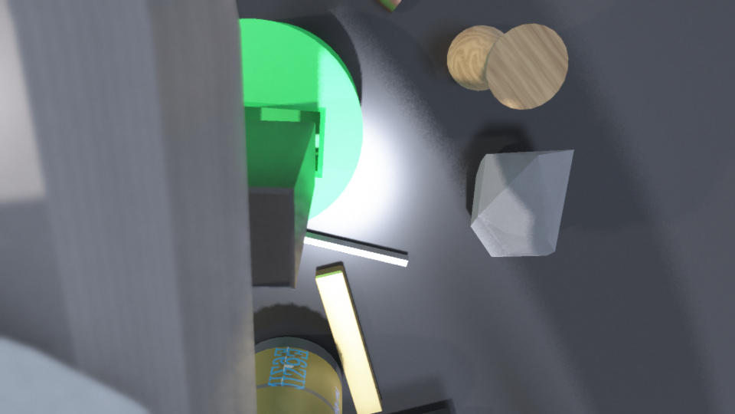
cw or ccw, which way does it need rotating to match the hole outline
cw
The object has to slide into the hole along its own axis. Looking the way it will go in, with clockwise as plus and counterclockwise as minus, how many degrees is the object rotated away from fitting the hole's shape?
-2°
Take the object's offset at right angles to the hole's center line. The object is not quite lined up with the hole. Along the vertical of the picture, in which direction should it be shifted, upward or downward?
Upward
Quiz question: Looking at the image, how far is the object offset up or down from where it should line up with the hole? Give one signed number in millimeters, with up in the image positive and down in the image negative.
-1.2 mm
